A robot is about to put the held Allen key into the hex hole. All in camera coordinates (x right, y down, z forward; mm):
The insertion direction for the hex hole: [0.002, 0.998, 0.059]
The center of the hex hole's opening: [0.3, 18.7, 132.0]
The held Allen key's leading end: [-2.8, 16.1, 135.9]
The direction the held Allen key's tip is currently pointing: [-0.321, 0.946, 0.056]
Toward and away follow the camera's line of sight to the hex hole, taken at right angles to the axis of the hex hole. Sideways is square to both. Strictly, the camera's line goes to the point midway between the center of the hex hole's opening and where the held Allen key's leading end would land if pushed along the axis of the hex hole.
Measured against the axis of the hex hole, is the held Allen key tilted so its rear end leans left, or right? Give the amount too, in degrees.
Right, 19 degrees
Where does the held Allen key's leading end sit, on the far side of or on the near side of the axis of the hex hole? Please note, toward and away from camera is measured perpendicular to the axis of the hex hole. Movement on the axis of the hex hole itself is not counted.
Far side
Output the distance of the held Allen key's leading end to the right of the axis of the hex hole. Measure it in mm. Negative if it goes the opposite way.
-3.0
